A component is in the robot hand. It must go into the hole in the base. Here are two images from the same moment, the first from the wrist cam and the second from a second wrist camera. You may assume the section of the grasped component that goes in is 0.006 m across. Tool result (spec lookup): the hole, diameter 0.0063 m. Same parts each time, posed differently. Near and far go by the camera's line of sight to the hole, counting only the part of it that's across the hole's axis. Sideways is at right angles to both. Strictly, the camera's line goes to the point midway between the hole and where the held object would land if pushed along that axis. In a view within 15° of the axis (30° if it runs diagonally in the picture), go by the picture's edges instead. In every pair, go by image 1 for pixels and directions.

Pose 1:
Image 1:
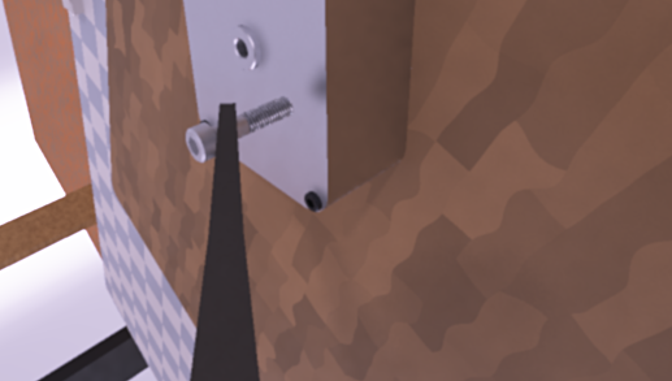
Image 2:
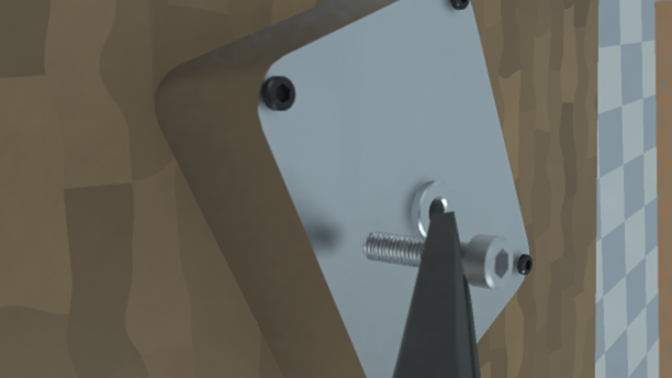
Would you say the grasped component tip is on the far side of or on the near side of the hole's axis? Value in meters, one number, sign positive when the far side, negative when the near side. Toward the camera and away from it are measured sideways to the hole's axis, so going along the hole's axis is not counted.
-0.0176
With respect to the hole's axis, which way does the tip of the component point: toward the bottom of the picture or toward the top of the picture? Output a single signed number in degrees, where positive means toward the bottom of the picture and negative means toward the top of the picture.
+0.7
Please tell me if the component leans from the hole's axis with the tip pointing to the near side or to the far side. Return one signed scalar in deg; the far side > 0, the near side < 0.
-2.6
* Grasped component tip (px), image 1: (287, 105)
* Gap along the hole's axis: 0.0041 m

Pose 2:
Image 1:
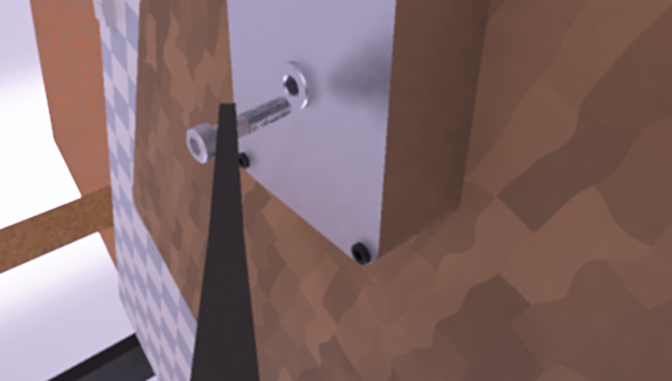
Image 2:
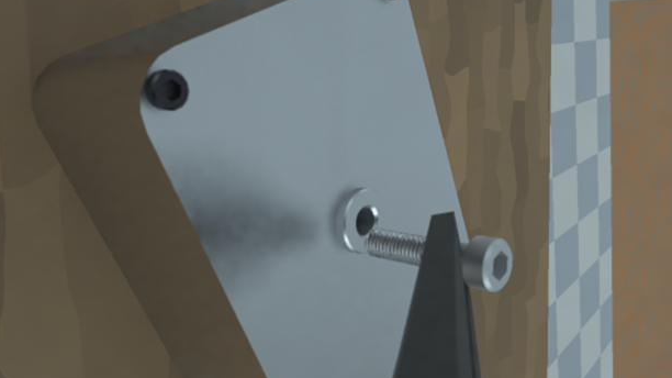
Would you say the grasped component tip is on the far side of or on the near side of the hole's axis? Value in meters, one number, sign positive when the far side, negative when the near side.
-0.0056
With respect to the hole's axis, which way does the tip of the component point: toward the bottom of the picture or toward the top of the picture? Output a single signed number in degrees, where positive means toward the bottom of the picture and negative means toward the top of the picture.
-3.3
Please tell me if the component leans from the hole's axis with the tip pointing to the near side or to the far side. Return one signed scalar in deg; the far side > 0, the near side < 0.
+1.4
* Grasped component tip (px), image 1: (285, 105)
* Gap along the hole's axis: 0.0078 m

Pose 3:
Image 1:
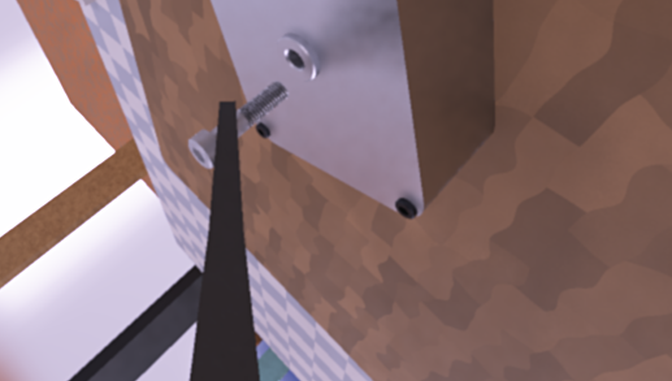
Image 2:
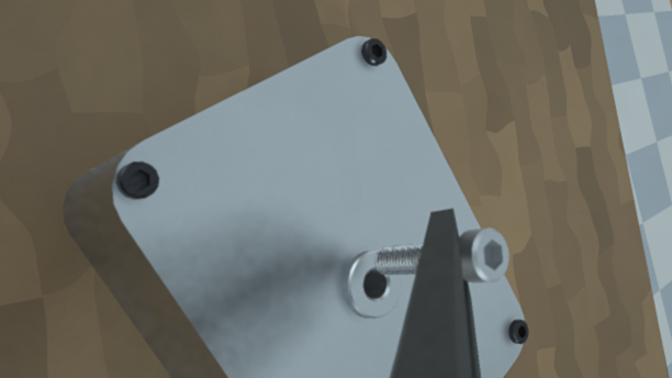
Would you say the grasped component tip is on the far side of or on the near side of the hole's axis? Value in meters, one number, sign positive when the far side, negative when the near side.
+0.0040
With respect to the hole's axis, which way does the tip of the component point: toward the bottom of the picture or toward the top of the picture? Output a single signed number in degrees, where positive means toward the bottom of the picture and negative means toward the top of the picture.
0.0
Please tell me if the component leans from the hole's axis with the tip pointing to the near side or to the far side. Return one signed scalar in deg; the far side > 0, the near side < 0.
0.0
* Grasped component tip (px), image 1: (281, 88)
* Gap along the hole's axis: 0.0068 m

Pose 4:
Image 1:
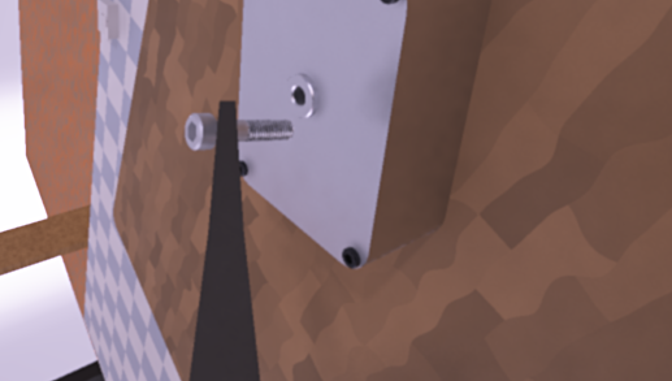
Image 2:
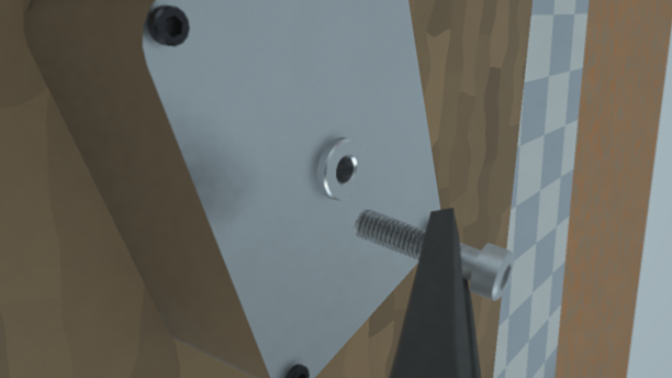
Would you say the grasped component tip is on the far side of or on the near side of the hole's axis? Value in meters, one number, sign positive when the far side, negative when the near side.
-0.0134
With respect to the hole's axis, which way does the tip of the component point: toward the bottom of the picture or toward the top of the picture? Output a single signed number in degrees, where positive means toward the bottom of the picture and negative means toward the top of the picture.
+11.0
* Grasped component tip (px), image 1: (287, 129)
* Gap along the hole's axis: 0.0171 m
